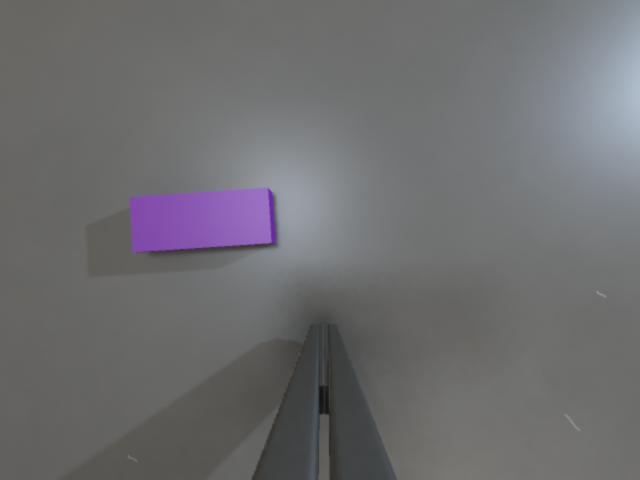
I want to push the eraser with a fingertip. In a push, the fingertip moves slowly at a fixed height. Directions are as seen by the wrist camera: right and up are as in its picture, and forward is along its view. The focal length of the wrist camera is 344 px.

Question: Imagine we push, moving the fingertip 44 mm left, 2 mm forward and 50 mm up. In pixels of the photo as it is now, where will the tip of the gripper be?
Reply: [219, 214]

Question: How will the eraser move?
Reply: It slides, and turns counterclockwise by about 30° (seen from above).
